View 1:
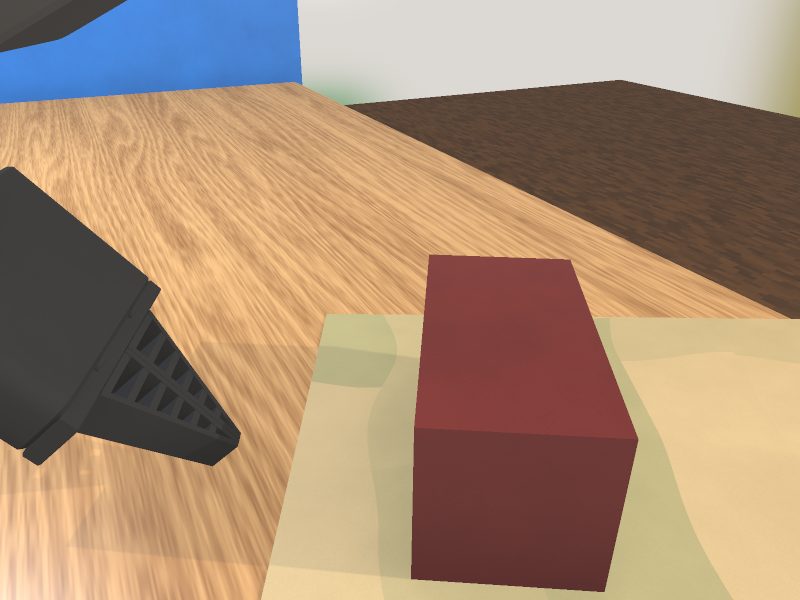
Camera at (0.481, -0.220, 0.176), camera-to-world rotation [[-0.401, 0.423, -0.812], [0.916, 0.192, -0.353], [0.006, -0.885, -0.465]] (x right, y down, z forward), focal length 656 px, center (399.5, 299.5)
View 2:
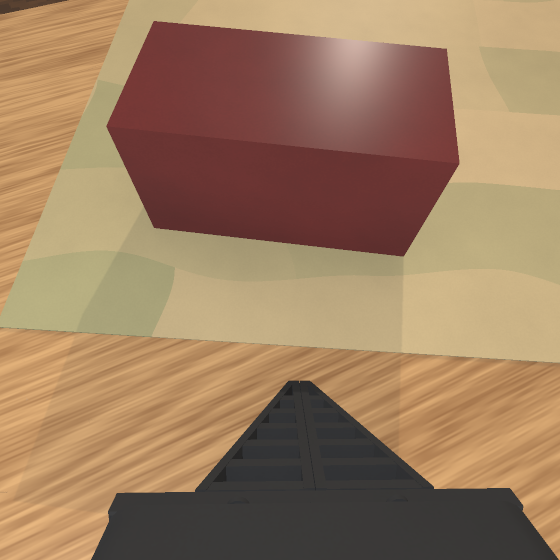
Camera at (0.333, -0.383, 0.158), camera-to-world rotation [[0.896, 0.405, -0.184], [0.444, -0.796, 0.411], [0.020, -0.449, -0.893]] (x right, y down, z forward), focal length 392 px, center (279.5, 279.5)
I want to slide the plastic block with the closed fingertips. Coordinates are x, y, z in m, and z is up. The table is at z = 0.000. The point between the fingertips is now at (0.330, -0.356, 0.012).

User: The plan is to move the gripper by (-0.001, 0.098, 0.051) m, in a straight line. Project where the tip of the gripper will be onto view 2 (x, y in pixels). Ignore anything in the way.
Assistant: (425, 112)

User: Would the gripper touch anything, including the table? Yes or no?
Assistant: Yes

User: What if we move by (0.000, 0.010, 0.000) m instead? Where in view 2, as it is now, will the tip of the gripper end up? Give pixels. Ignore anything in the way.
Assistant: (310, 372)
